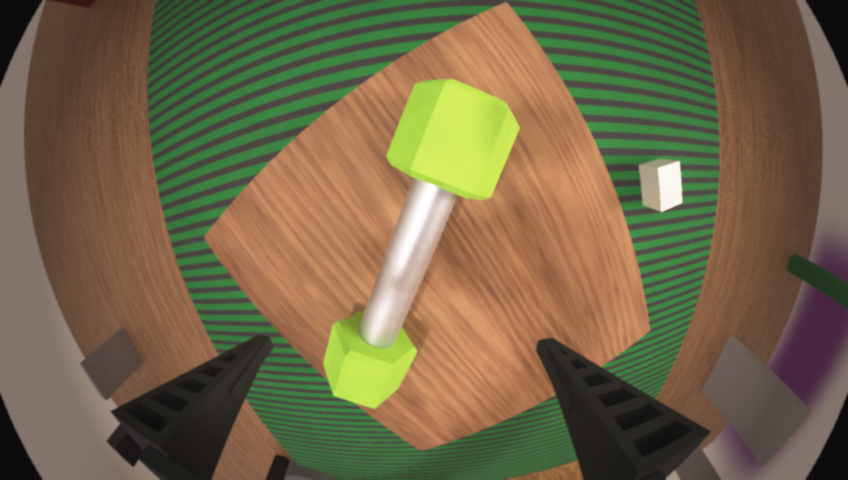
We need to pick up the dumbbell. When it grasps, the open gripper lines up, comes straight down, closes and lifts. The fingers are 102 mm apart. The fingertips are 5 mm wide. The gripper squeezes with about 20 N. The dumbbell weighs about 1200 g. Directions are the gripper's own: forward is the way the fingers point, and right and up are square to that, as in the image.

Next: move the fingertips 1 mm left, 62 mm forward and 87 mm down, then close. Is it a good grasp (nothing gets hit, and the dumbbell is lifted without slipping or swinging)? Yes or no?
No

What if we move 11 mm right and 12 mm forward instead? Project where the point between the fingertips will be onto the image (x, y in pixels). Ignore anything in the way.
(430, 331)

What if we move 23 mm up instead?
(394, 295)
